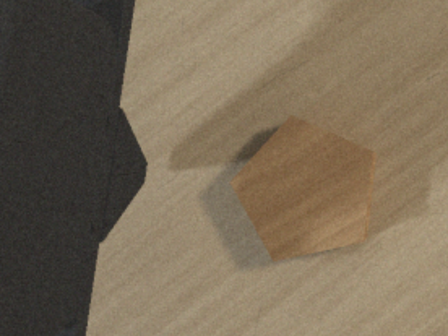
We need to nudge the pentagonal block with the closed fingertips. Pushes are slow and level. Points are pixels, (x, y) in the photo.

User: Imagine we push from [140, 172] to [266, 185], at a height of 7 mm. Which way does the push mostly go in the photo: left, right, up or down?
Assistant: right

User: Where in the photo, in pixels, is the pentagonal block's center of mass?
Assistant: [310, 189]

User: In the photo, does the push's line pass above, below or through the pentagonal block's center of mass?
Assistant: Through it

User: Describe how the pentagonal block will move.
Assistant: It slides along with almost no turn.
